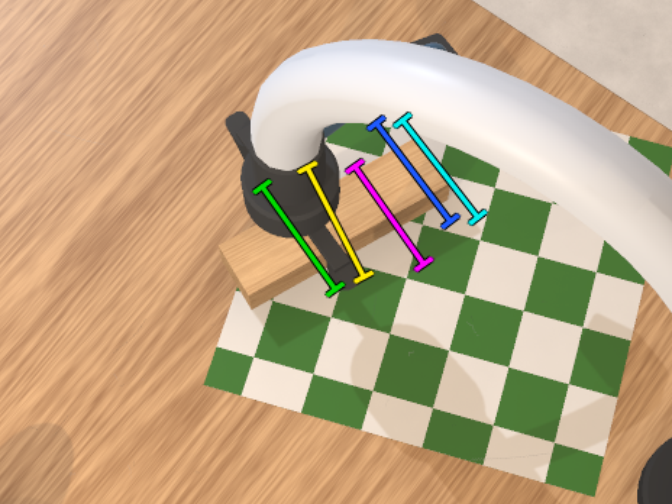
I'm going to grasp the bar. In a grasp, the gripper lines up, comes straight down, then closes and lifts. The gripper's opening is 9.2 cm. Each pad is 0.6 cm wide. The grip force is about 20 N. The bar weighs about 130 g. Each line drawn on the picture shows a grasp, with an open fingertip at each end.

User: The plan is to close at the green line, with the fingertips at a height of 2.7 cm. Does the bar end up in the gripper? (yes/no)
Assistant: yes
